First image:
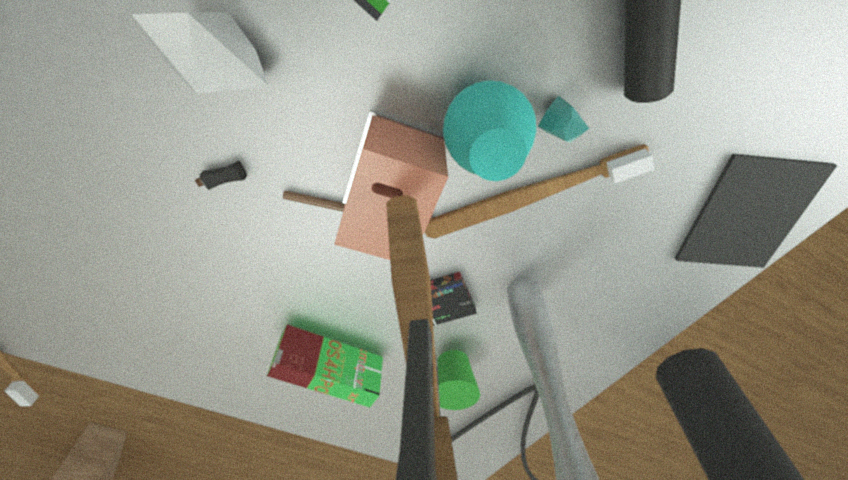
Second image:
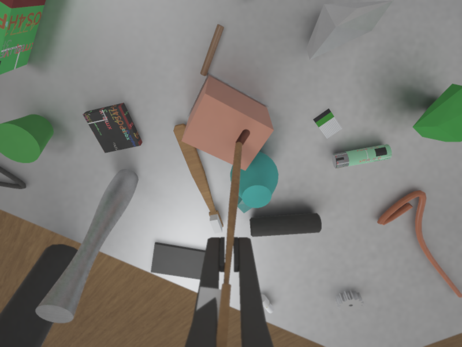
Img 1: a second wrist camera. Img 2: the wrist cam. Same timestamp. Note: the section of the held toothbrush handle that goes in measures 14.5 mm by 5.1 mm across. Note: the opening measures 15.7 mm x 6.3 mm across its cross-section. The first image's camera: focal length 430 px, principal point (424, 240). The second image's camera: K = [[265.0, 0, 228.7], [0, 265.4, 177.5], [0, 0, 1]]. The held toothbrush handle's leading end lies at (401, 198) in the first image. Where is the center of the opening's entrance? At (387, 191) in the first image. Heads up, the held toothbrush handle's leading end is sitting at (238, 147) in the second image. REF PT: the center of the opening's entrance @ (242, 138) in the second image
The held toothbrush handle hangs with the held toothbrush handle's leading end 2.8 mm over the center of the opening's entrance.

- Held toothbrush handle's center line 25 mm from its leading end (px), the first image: (404, 230)
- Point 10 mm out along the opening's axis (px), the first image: (385, 202)
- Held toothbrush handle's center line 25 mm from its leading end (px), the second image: (236, 167)
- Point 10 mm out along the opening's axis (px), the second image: (243, 144)
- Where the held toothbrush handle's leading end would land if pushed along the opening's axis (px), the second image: (238, 145)
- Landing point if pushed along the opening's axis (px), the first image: (401, 195)
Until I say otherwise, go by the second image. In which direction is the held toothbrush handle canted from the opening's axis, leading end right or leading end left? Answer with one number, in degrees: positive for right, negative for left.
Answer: +4.7
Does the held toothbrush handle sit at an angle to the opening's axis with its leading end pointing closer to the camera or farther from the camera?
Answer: Closer
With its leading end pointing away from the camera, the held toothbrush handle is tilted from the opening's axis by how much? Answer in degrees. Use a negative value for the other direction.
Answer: -4.9
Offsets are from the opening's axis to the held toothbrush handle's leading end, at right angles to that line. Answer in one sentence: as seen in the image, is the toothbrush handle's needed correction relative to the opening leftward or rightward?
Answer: Its needed correction is rightward.
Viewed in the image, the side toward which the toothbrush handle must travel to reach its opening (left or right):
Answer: Right
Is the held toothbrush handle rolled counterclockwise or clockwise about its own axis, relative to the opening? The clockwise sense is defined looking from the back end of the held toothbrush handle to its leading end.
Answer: Counterclockwise
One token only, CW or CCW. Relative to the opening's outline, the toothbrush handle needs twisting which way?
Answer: CW
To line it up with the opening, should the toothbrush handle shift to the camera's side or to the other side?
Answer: the camera's side
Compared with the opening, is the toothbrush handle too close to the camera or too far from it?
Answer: Too far
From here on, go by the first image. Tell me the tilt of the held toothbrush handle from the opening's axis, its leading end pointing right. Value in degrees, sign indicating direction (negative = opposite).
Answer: -6.3
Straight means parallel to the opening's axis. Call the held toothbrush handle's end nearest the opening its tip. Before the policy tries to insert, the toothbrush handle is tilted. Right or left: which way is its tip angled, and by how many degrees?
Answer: Left, 6.3 degrees
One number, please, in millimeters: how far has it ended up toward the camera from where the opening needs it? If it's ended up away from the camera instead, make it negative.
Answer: -1.4 mm
